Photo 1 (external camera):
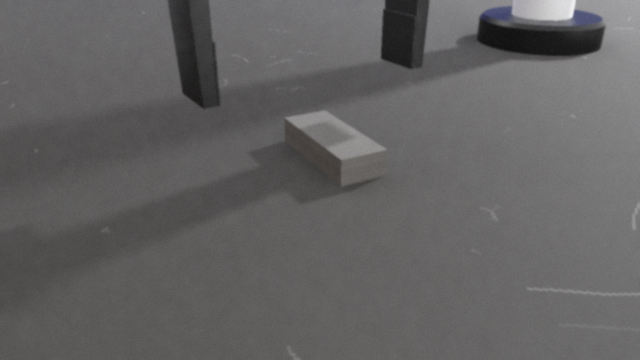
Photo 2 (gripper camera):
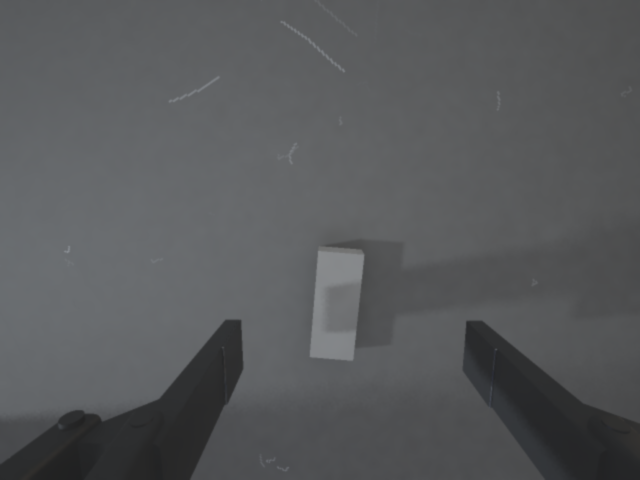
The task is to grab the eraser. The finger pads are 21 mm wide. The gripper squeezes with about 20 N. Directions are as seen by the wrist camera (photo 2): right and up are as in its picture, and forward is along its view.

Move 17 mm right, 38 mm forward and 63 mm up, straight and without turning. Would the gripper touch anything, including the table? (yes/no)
yes

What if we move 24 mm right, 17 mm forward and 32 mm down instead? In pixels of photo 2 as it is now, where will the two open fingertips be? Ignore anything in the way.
(305, 403) and (501, 405)

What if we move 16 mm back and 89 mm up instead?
(231, 99) and (485, 97)

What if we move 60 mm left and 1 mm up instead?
(88, 342) and (308, 344)

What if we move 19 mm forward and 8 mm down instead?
(252, 348) and (444, 350)

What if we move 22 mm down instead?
(242, 400) and (464, 403)
